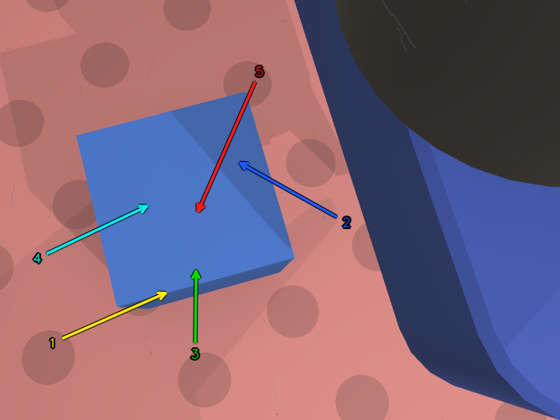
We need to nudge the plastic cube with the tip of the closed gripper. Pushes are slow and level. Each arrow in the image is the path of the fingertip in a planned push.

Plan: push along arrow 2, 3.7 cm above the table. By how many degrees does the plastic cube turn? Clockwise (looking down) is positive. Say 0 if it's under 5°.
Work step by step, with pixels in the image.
The push goes from (335, 216) to (240, 163).
In the image, it goes mostly left.
The center of mass is at (191, 213). Projected to the push's height, it's at (188, 207).
The push's line passes above the center of mass.
Pushing left, above the center of mass, turns it counterclockwise.
Answer: -16
